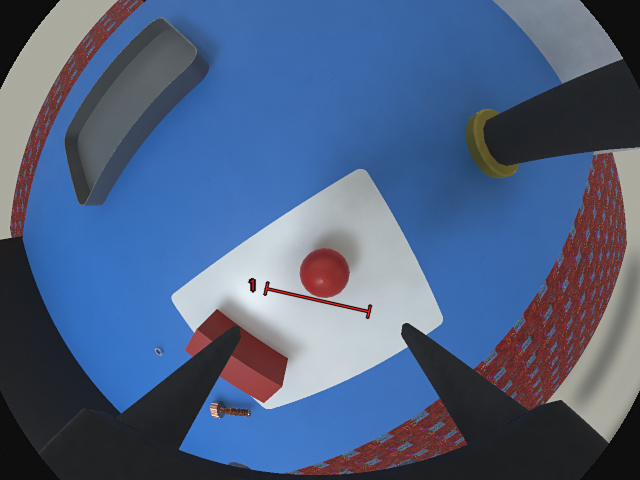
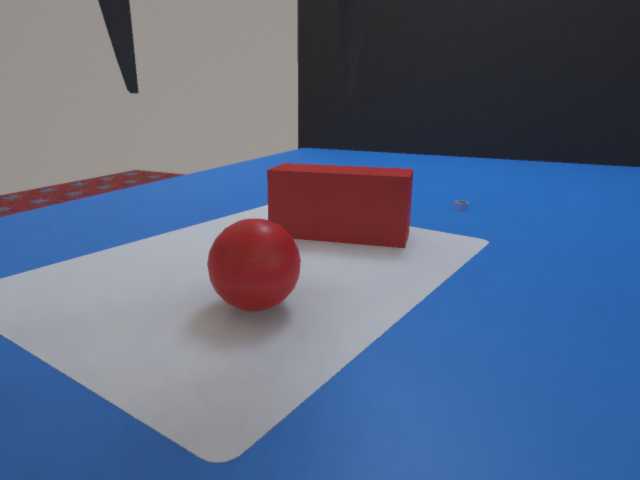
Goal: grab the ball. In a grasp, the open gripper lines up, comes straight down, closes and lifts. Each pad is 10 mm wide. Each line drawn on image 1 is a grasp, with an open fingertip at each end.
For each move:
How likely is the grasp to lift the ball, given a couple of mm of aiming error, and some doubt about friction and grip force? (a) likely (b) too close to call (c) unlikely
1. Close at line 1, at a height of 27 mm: c
